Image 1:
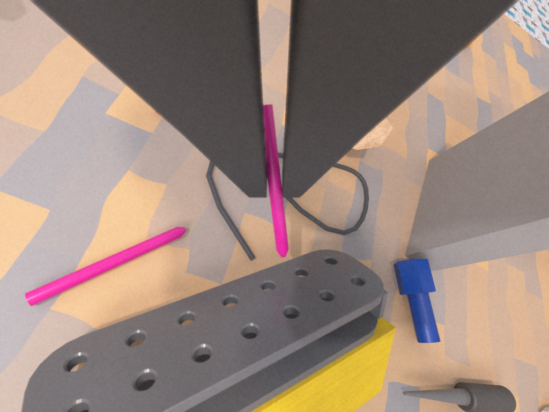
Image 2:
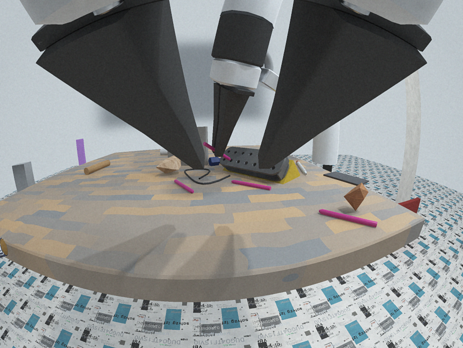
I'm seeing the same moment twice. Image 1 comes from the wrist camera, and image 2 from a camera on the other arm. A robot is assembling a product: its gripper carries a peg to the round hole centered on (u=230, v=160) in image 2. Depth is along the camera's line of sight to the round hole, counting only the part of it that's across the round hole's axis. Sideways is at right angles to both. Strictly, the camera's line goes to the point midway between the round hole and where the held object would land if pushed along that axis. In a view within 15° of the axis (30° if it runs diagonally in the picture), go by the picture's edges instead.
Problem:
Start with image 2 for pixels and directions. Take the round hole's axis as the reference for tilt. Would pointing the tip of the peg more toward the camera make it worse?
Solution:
No
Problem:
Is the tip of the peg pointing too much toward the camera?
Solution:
No
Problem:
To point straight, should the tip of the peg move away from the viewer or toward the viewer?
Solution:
toward
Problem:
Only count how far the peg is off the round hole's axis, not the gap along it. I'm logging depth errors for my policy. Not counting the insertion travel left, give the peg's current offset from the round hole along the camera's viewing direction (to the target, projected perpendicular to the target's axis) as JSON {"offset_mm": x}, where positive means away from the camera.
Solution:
{"offset_mm": -9.0}
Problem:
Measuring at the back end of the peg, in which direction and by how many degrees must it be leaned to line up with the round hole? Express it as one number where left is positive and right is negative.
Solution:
-10°
